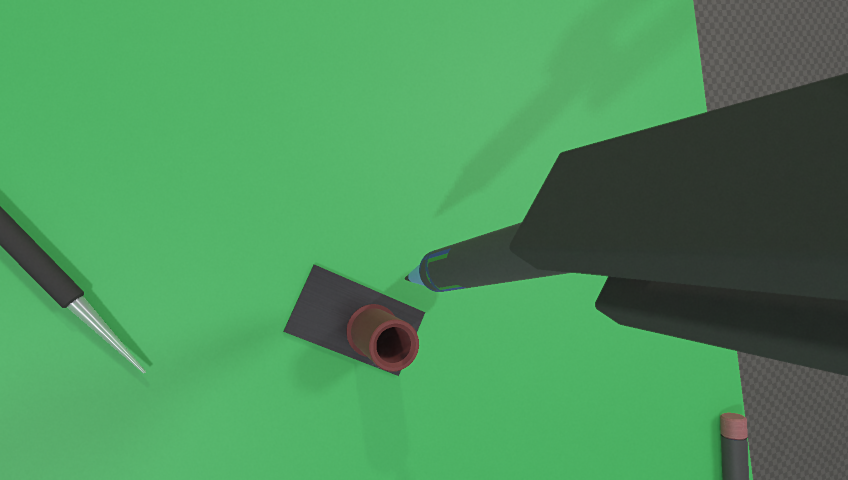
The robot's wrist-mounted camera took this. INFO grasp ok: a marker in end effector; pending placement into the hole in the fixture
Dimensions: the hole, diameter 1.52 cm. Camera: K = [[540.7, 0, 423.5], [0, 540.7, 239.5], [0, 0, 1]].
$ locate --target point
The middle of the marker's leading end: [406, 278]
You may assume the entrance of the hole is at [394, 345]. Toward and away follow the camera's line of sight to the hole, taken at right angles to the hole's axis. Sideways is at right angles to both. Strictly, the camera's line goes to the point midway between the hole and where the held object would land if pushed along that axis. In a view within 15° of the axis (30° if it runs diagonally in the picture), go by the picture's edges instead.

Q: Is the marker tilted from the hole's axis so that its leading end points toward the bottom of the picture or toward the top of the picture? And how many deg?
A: Down, 10 deg
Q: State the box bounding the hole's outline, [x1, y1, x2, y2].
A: [377, 327, 412, 363]
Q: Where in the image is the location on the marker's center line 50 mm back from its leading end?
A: [466, 264]
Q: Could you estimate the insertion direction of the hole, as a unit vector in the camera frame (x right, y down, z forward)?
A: [-0.32, 0.00, 0.95]
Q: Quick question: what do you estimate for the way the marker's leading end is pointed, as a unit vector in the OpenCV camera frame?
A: [-0.39, 0.15, 0.91]
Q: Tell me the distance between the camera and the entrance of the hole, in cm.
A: 23.1 cm
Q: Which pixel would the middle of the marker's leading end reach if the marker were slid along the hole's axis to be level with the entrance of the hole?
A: [395, 276]
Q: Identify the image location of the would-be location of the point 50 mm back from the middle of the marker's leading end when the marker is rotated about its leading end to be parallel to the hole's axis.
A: [453, 289]
